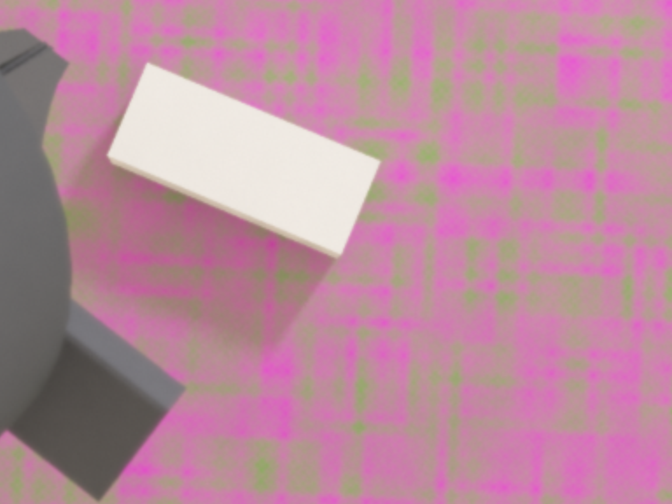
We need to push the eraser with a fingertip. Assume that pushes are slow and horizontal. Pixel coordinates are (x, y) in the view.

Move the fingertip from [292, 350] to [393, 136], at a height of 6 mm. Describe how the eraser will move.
It slides, and turns counterclockwise by about 45° (seen from above).

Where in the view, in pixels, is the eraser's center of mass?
[243, 162]

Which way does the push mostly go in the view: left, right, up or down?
up
